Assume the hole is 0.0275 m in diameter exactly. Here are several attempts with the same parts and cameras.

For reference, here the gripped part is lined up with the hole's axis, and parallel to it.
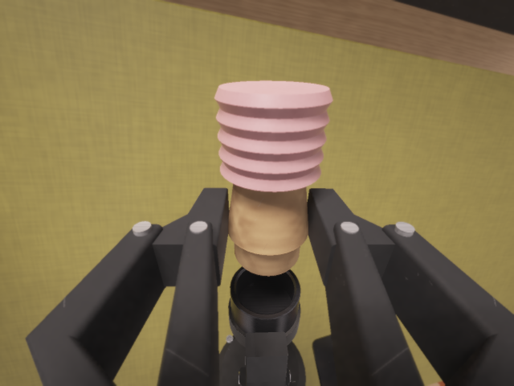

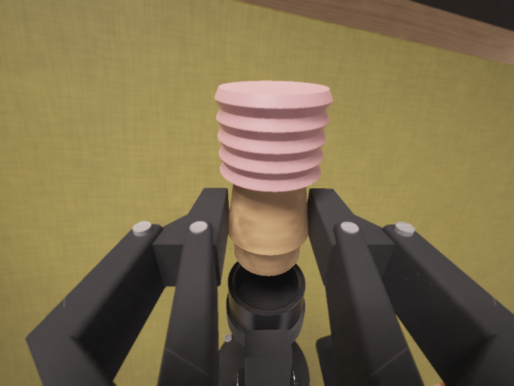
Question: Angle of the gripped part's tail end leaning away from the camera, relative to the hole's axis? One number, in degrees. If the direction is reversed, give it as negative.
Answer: 0

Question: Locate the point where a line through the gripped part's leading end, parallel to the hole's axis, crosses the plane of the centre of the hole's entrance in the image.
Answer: [265, 268]

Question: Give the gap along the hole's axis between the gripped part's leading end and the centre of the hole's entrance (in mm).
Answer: 10.5 mm

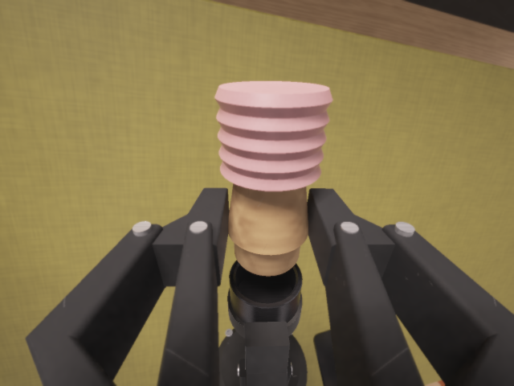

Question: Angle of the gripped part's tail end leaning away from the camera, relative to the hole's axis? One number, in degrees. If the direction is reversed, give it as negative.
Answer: 0

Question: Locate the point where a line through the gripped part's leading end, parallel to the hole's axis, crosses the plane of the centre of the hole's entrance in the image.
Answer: [265, 274]

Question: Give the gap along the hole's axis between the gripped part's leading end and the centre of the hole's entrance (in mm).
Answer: 13.9 mm

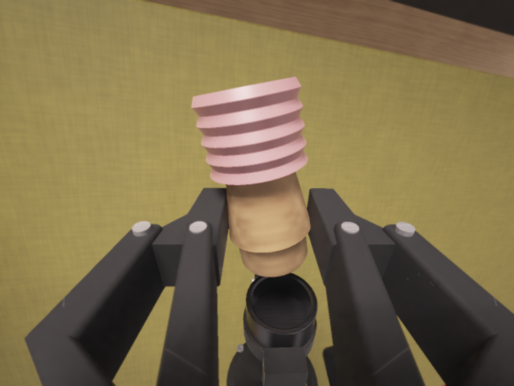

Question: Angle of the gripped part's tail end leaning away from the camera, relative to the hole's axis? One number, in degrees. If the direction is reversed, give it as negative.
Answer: 4

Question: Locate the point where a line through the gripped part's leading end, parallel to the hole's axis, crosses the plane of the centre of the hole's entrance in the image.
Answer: [271, 294]

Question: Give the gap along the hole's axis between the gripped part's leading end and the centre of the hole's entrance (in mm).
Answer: 26.4 mm
